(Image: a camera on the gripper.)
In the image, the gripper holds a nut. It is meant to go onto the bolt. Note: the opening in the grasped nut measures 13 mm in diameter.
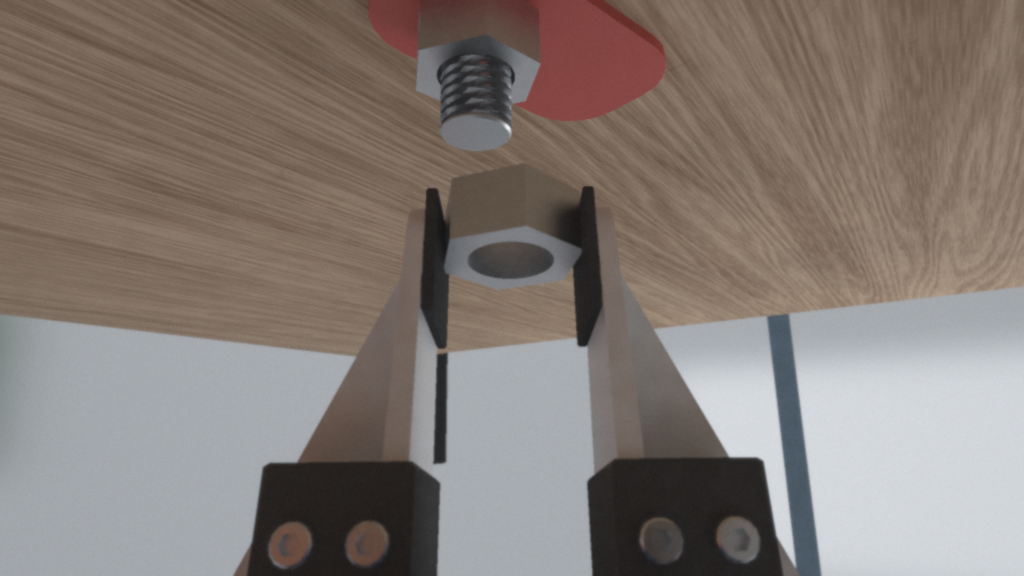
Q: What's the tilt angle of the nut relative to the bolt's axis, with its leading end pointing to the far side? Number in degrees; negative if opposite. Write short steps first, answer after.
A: If it were straight, the nut would be seen about 68° from end-on
It's seen about 59° from end-on
Its tail end leans 68 - 59 = 9° to the near side, so its leading end points to the far side
Answer: 9

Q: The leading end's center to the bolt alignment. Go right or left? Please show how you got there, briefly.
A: Leading end at [510, 202], bolt at [475, 135]
Gap along the axis ≈ 11.7 mm
Pushed straight on, it lands at [509, 134]
Its miss has a component of 33.4 px right
Scale that way ≈ 6.22 px/mm
Offset = 33.4 / 6.22 = 5.4 mm
Answer: left

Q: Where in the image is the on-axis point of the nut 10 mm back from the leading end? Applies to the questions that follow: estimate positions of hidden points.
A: [510, 260]

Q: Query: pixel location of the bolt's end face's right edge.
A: [511, 135]

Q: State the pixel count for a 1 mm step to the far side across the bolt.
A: 3.0

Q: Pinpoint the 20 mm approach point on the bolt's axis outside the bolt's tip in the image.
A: [475, 254]
